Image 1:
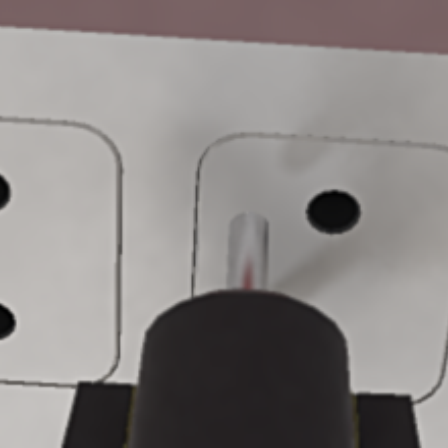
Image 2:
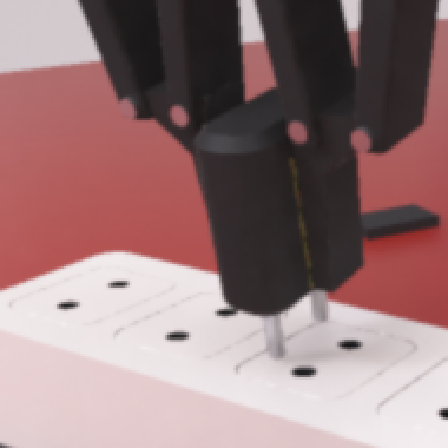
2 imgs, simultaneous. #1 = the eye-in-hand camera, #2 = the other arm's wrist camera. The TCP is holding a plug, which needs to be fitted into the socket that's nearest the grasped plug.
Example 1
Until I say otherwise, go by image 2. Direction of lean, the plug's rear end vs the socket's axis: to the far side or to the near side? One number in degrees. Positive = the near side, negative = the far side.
7
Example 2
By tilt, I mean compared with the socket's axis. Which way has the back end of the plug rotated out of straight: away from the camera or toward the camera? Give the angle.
Toward the camera, 7°
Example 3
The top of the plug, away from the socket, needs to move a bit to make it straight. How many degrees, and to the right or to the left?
5° to the right
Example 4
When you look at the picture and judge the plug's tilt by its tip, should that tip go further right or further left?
The tip should go further left.
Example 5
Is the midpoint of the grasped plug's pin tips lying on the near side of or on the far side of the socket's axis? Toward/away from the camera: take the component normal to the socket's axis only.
far side
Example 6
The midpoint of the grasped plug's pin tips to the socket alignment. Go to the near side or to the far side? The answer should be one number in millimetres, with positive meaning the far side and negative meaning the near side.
-7
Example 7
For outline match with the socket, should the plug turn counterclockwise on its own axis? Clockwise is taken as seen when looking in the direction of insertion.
no
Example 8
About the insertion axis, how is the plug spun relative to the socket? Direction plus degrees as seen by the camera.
CCW 2°
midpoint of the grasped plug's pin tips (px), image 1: (247, 281)
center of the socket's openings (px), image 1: (326, 278)
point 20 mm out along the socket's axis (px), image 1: (333, 413)
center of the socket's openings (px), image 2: (327, 357)
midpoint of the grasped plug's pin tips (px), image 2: (299, 336)
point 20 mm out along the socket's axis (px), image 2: (325, 279)
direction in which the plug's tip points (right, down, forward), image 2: [0.09, 0.84, 0.54]
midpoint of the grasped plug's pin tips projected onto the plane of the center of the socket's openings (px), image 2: (300, 347)
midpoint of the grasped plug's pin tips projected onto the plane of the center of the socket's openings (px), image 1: (247, 264)
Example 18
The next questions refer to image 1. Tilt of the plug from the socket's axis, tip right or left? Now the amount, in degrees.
0°
